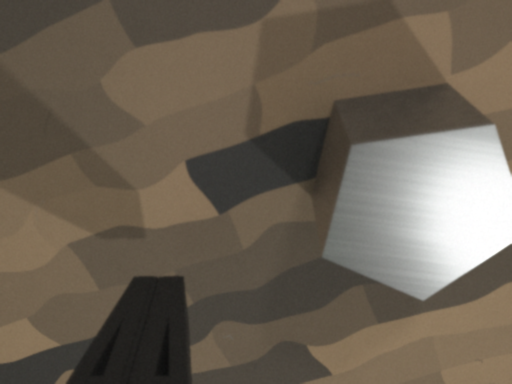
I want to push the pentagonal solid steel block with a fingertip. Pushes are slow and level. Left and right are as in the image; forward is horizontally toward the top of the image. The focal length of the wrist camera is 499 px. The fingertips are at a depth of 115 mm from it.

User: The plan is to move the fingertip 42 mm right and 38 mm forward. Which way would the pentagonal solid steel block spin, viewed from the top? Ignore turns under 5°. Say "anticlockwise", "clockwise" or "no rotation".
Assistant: clockwise

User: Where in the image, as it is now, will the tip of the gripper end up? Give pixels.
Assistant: (364, 145)

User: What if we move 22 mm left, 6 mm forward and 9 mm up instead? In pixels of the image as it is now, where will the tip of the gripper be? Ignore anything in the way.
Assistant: (45, 305)

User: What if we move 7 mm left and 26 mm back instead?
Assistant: (141, 376)
